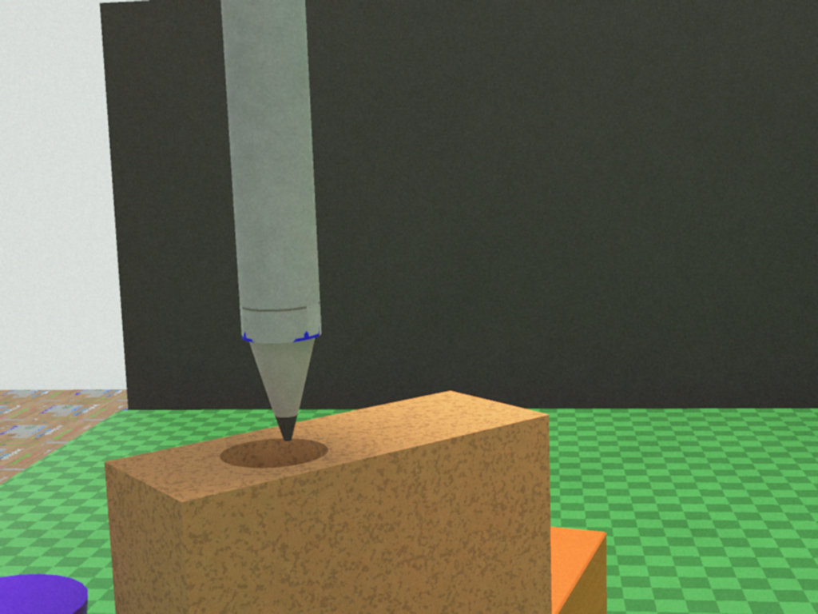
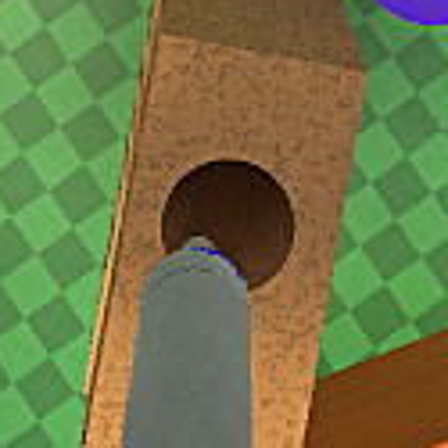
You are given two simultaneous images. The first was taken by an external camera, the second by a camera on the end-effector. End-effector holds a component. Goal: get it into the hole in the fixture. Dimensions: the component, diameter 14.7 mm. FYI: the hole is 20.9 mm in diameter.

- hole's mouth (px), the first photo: [274, 452]
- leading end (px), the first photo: [287, 440]
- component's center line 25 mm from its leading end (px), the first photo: [280, 310]
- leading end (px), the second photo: [200, 235]
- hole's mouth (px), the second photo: [227, 227]
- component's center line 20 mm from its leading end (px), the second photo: [195, 302]
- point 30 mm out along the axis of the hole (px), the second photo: [231, 336]
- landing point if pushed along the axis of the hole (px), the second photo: [200, 226]
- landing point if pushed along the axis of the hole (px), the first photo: [288, 456]

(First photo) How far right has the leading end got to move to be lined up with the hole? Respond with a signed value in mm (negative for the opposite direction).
-2.7

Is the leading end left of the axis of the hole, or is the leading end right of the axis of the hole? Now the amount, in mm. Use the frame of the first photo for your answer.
right, 2.7 mm

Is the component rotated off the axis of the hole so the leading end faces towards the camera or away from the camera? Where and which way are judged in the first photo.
away

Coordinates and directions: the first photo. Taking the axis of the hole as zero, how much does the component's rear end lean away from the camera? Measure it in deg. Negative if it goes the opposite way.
-2.0

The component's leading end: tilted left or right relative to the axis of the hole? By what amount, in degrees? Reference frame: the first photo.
right, 0.4°

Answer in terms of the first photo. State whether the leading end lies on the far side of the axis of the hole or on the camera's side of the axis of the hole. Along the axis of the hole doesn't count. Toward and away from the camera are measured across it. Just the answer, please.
camera's side

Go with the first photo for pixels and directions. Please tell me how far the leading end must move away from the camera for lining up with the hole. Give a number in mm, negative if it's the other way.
3.4

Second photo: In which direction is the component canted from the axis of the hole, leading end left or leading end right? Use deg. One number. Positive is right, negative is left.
1.3

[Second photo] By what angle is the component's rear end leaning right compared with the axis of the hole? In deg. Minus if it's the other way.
-1.3
